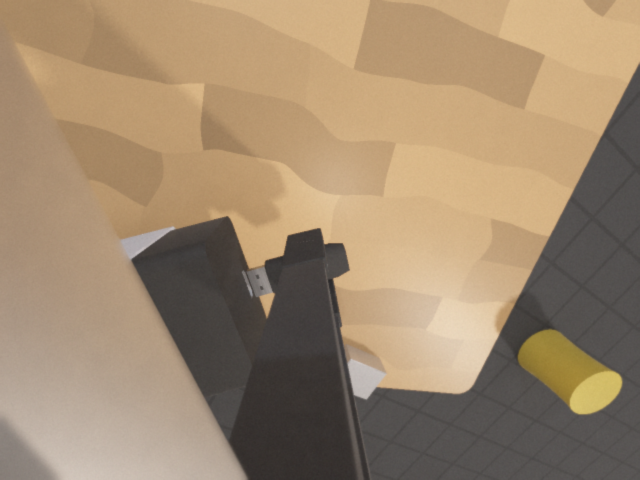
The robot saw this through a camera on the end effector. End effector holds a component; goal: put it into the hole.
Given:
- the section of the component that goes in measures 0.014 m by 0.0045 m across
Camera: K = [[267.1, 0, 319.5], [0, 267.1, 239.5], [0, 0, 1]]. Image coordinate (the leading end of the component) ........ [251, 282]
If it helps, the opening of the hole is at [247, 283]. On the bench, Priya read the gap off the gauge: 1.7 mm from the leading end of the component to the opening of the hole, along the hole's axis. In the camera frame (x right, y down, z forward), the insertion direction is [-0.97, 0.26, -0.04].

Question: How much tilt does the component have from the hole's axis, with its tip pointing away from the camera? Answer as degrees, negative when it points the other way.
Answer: 0
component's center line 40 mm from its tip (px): [332, 260]
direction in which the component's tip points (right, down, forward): [-0.96, 0.26, -0.04]
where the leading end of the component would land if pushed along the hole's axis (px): [247, 283]
